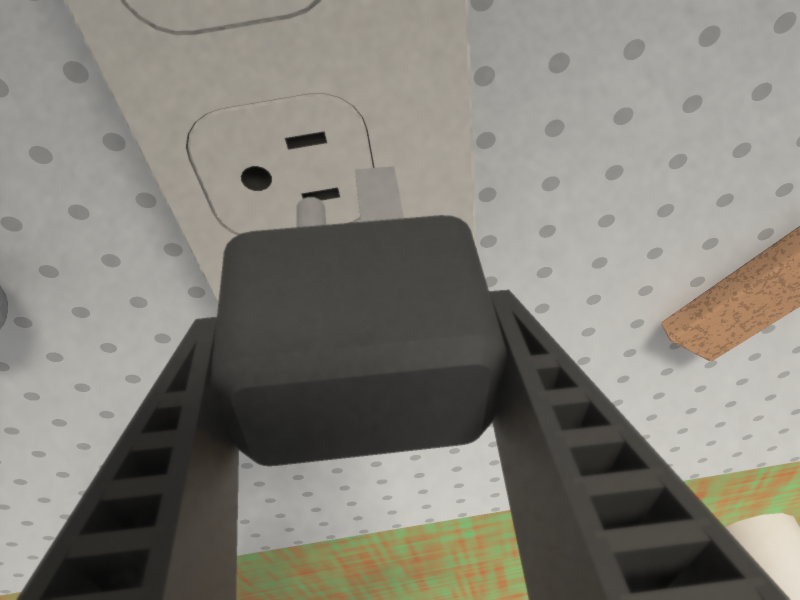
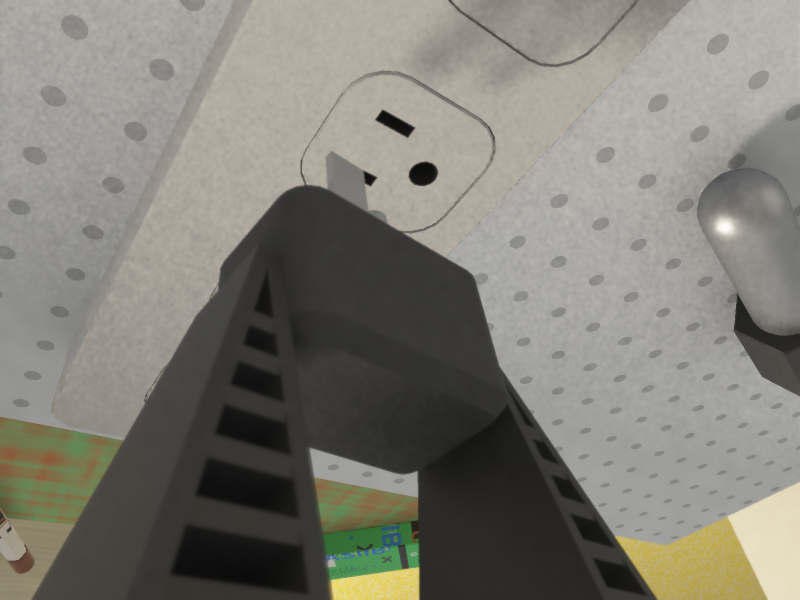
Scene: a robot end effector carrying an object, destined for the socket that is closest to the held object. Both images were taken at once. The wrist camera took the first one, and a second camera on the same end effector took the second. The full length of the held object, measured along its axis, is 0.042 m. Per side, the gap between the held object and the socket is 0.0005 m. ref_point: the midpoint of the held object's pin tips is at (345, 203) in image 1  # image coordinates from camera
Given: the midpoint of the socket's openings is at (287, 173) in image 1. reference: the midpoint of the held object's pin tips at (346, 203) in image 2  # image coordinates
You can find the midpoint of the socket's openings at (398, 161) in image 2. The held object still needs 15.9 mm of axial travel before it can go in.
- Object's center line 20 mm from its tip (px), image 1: (353, 289)
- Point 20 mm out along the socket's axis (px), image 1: (286, 244)
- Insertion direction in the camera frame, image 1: [-0.12, -0.73, 0.67]
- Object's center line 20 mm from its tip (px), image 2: (354, 289)
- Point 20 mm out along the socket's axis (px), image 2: (412, 230)
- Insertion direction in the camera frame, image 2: [-0.12, -0.73, 0.67]
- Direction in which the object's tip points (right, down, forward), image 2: [-0.12, -0.73, 0.67]
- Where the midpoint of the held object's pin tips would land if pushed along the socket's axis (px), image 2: (340, 149)
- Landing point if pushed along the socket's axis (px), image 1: (340, 149)
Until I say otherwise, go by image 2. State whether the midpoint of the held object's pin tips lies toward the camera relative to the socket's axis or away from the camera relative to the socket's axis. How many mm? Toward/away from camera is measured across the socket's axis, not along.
Toward, 4.5 mm
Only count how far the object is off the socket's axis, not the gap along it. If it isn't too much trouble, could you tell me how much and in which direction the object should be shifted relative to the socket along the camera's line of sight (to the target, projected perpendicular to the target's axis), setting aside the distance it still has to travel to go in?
4.5 mm away from the camera
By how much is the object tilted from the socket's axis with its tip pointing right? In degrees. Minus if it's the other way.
0.0
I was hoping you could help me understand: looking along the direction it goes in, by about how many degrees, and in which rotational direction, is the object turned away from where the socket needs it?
6.2° clockwise
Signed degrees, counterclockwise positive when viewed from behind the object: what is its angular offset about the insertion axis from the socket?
-6.2
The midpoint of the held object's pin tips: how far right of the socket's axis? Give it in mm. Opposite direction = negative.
-10.4
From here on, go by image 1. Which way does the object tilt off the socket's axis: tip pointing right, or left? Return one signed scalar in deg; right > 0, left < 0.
0.0
